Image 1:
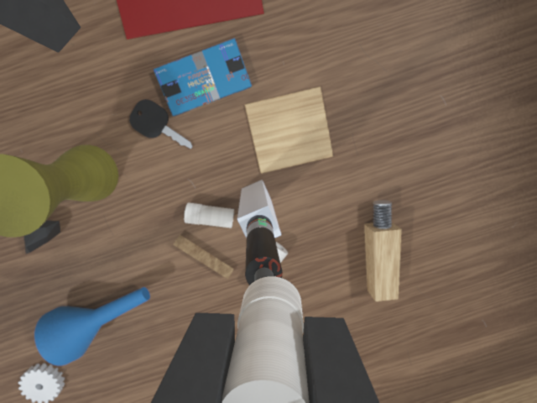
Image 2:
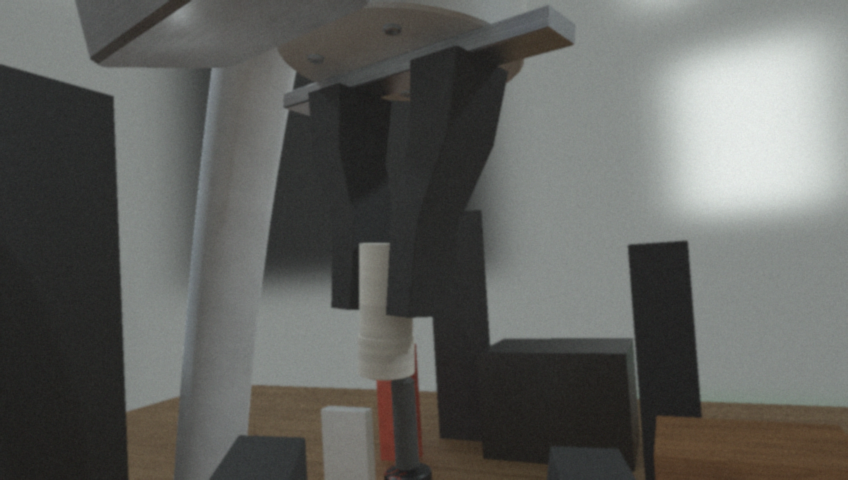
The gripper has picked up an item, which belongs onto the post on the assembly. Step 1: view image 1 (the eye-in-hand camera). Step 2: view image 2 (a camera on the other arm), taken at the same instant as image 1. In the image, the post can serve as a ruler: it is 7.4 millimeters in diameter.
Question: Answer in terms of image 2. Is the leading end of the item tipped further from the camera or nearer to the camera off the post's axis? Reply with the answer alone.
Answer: further
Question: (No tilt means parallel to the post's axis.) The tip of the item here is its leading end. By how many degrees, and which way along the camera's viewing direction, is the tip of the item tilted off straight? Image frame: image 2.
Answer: 5° away from the camera
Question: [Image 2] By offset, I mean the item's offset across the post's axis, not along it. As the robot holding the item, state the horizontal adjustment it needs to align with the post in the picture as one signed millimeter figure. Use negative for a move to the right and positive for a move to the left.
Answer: -5 mm
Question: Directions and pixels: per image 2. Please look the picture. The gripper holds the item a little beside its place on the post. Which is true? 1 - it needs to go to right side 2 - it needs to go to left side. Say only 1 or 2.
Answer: 1
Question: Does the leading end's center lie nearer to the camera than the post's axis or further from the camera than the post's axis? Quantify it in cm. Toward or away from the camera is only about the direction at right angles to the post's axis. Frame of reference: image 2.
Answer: nearer, 0.3 cm
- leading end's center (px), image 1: (271, 303)
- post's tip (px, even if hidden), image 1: (267, 316)
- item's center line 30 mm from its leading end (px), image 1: (267, 379)
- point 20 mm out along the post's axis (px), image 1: (272, 362)
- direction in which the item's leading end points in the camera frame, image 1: [0.04, -0.21, 0.98]
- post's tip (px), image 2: (402, 377)
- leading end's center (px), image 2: (386, 372)
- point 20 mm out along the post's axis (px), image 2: (398, 312)
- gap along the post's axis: 0.2 cm
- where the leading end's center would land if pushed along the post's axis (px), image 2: (386, 380)
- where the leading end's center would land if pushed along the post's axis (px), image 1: (271, 299)
